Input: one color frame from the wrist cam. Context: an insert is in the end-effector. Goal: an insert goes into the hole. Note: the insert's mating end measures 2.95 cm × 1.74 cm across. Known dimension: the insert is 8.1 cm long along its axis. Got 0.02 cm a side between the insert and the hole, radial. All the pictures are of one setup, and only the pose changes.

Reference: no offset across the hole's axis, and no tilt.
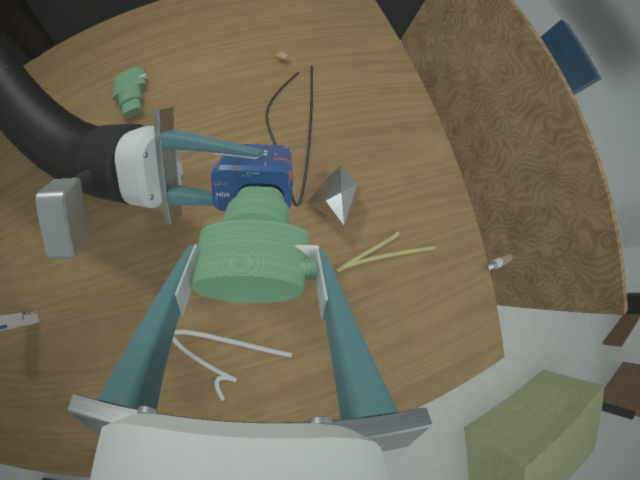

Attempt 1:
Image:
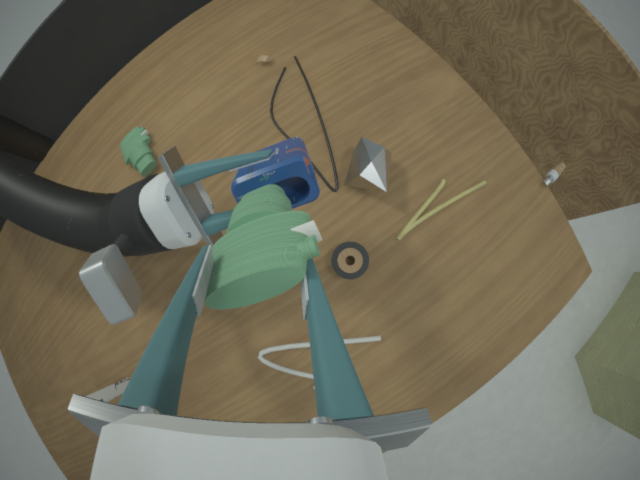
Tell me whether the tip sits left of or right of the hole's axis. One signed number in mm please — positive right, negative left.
-14.2
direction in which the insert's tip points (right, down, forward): [-0.12, -0.54, 0.83]

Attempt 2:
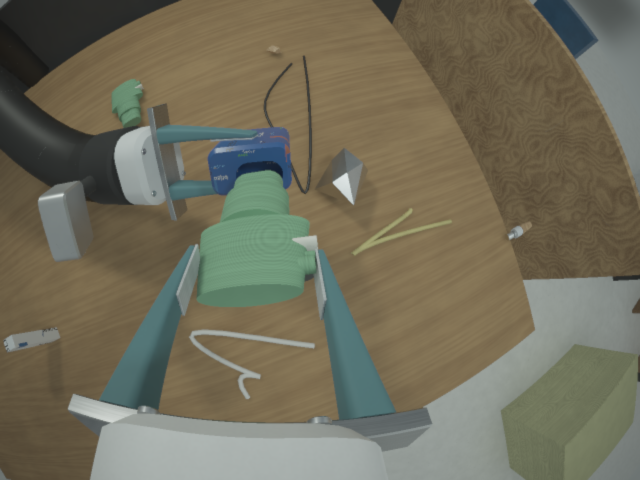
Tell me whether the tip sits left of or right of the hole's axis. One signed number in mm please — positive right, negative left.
+0.9
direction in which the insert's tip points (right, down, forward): [-0.10, -0.69, 0.72]

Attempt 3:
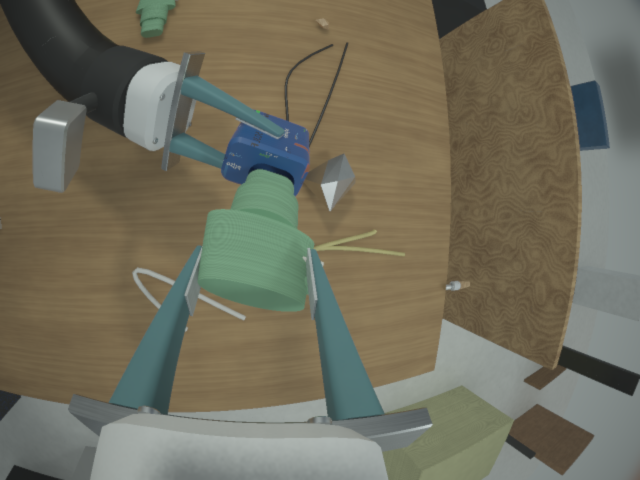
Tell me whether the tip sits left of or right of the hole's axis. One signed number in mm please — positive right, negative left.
+0.1
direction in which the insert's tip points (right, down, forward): [-0.04, -0.68, 0.73]

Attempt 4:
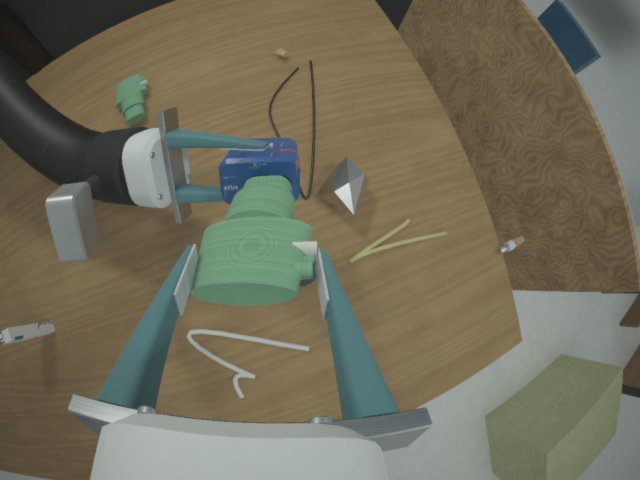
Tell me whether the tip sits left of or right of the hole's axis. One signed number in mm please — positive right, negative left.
-0.6
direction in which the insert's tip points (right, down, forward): [-0.01, -0.65, 0.76]
